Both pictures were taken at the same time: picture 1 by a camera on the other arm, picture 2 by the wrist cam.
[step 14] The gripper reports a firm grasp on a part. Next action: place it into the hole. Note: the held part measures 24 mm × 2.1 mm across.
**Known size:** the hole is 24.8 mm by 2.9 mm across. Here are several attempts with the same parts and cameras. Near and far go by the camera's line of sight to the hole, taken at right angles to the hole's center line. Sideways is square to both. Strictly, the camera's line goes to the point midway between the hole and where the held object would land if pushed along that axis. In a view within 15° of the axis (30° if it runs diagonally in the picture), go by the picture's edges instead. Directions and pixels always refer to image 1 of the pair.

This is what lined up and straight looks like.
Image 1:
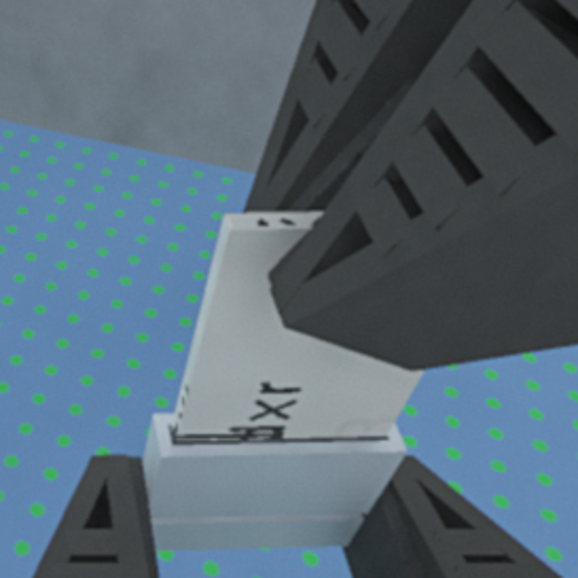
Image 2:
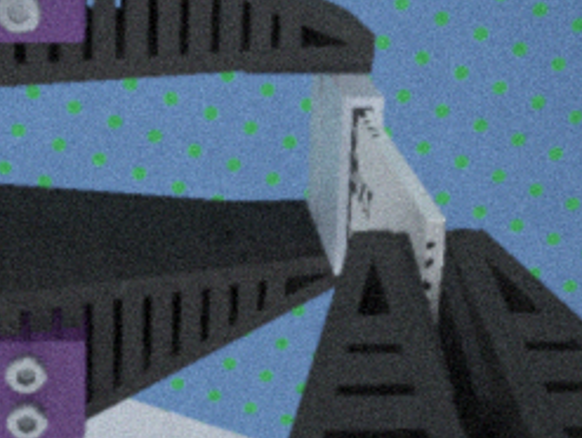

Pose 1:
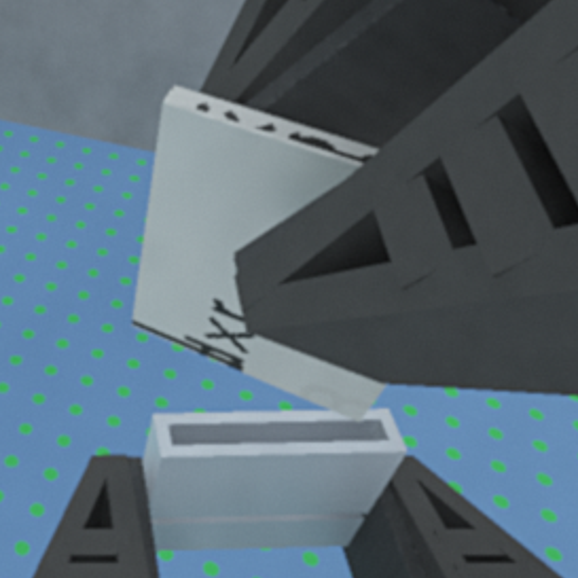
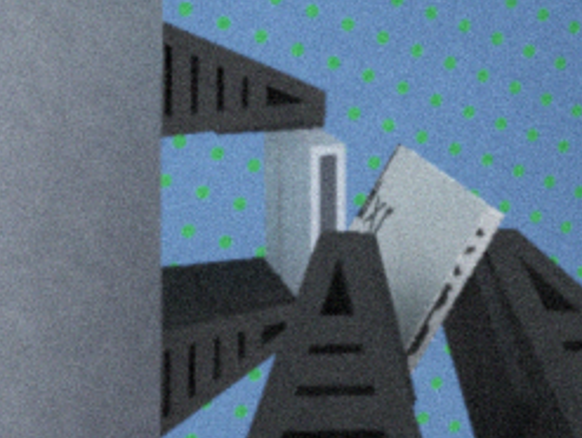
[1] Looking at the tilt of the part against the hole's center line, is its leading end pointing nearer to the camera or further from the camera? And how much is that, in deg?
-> 10 degrees further
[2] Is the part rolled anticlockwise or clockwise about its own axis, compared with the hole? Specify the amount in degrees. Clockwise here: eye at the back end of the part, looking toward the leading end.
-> 31 degrees clockwise
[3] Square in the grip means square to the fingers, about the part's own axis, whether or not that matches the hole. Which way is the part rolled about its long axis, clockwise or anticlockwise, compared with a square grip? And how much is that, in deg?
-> 30 degrees clockwise

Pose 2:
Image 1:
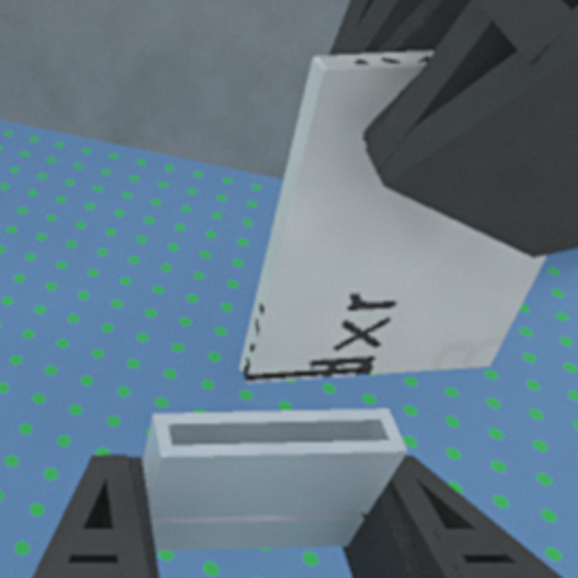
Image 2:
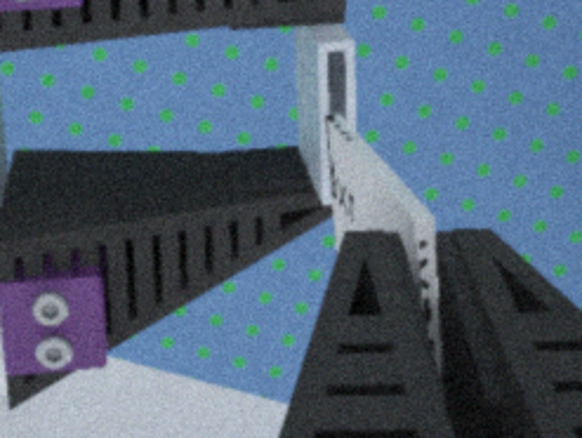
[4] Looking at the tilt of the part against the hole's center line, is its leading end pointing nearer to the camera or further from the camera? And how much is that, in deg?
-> 4 degrees nearer
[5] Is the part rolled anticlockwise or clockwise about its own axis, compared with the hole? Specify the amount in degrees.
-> 3 degrees anticlockwise
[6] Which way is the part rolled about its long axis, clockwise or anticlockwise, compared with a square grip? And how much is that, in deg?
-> 7 degrees anticlockwise
